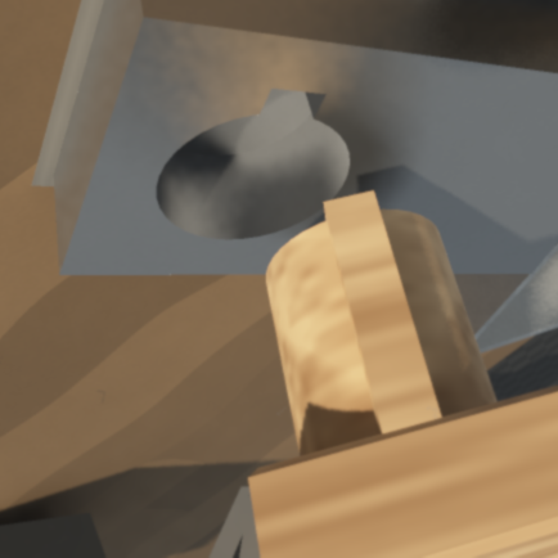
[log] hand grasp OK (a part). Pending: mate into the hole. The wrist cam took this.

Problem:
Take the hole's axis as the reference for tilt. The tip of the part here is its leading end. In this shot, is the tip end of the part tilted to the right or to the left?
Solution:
It's tilted to the right.

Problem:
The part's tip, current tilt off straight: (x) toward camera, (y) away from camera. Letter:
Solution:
x

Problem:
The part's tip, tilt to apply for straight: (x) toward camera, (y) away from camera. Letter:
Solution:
y

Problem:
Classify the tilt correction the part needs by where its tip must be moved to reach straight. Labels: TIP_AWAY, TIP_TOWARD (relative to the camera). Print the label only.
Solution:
TIP_AWAY

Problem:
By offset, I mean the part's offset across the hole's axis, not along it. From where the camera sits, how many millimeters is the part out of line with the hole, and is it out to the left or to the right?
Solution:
9.5 mm, to the right

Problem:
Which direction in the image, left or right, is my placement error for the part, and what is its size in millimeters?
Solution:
Right, 9.5 mm

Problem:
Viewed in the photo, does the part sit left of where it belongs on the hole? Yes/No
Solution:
No

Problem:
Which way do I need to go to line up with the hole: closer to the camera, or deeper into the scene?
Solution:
Closer to the camera.

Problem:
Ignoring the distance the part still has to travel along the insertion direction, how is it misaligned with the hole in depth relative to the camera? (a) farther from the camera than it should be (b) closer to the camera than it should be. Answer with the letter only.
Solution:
a

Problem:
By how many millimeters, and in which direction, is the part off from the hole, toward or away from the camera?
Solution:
12.8 mm away from the camera

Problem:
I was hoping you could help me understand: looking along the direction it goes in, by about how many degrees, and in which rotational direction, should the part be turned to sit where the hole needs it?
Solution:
26° clockwise
